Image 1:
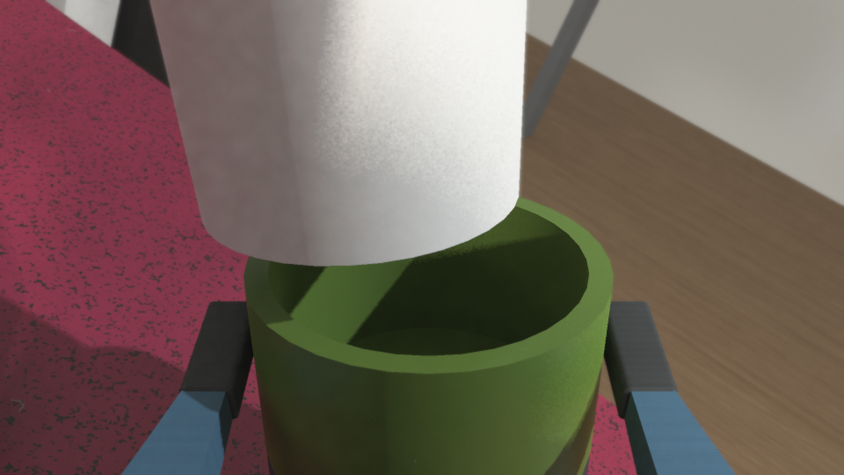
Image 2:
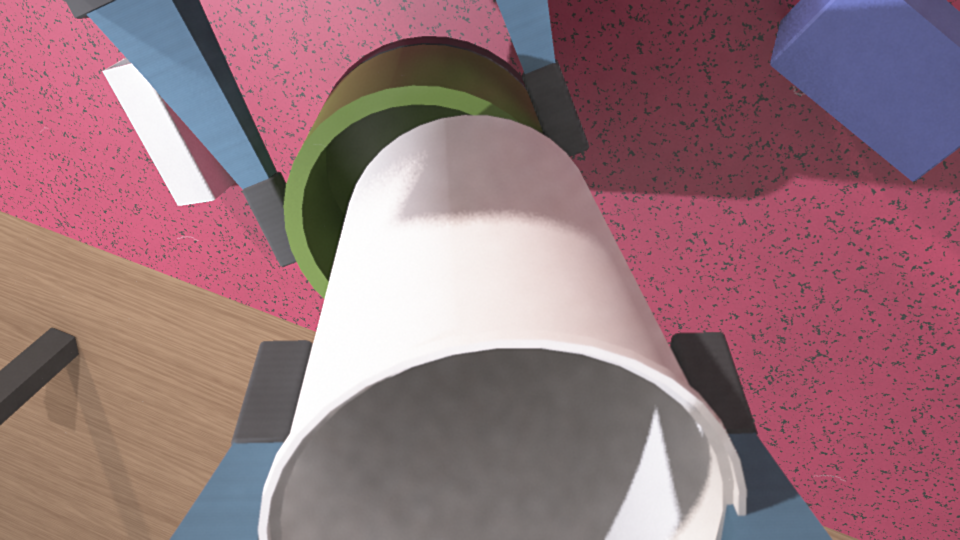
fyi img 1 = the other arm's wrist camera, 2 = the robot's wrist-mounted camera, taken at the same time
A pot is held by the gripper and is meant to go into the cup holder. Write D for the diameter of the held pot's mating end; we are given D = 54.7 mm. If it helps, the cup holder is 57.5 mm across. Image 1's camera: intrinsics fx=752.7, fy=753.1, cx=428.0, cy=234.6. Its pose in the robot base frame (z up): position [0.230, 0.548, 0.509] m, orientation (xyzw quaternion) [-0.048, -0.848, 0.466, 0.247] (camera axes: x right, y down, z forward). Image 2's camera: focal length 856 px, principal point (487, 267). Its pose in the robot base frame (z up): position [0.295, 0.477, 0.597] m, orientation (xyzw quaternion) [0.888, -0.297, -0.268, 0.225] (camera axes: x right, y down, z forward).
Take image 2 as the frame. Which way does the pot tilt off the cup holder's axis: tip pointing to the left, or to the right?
Left
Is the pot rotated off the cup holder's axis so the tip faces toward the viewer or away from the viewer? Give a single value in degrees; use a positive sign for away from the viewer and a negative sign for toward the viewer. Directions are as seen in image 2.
-1
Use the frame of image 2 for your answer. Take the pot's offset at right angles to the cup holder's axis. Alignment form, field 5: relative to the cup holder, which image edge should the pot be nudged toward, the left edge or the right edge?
Left edge
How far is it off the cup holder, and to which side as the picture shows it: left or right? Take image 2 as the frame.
10.9 mm to the right
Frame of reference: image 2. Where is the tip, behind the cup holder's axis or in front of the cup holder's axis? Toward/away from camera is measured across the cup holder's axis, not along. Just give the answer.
In front
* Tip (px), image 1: (362, 192)
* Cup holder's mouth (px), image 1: (428, 259)
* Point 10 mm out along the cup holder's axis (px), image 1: (428, 209)
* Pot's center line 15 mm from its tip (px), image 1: (354, 109)
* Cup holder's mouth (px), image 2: (424, 222)
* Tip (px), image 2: (471, 233)
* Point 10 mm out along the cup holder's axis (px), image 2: (421, 241)
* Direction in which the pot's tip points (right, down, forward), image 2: [-0.07, -0.49, 0.87]
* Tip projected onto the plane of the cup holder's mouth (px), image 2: (472, 209)
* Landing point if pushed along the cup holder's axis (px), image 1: (364, 256)
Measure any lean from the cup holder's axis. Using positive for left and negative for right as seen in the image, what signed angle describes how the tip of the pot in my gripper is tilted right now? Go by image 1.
-3°
